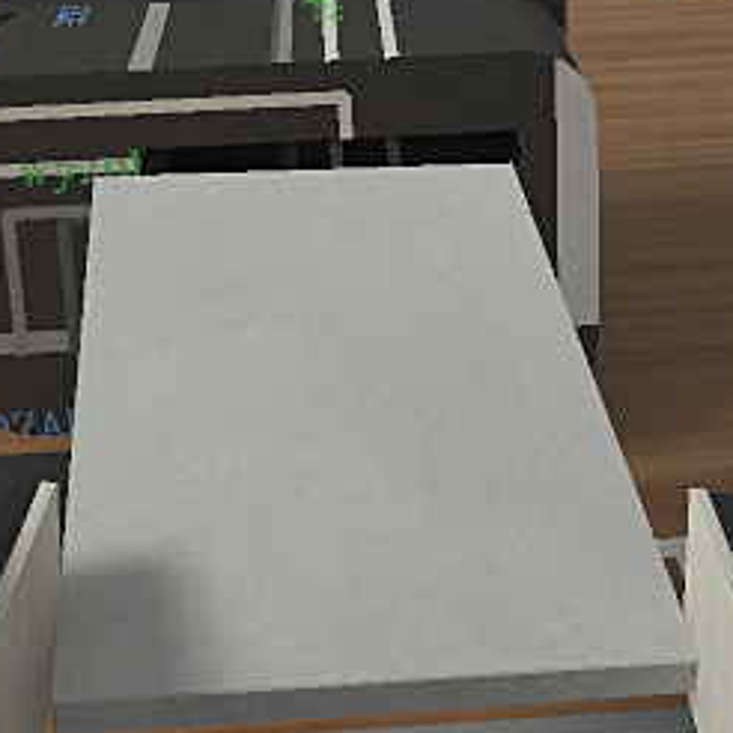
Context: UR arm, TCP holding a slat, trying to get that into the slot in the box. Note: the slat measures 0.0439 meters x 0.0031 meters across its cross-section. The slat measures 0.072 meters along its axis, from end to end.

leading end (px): (305,182)
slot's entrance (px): (331,158)
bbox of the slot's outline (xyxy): [138, 130, 522, 186]
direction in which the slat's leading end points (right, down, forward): [-0.11, -0.42, 0.90]
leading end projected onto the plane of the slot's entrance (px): (305,115)
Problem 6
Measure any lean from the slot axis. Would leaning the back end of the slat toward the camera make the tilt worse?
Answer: No
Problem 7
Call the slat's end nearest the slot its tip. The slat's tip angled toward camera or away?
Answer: toward
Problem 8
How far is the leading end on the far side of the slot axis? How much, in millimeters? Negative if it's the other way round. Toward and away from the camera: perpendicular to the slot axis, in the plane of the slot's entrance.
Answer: -5.4
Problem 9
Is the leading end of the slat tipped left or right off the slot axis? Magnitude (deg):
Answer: left, 4 degrees
